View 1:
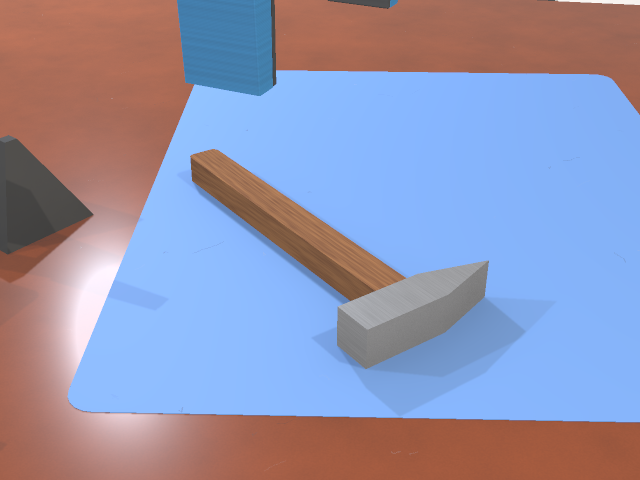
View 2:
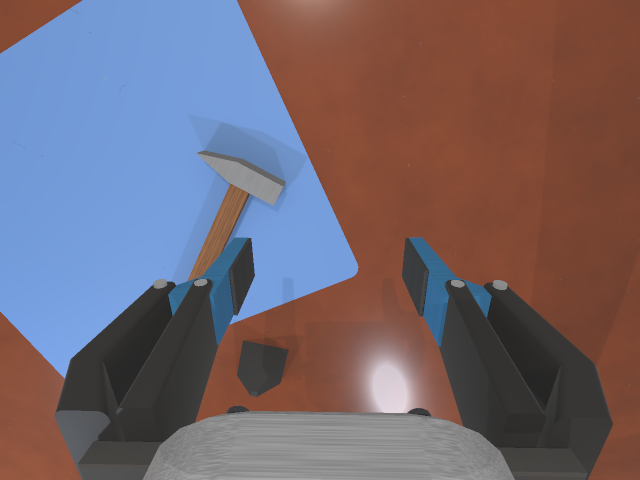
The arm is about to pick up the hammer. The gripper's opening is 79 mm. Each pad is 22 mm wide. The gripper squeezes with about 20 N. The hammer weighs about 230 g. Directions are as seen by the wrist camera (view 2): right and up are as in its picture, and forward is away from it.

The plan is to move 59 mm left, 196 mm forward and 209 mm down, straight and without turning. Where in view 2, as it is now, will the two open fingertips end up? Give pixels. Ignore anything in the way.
(236, 432) and (306, 433)

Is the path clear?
Yes
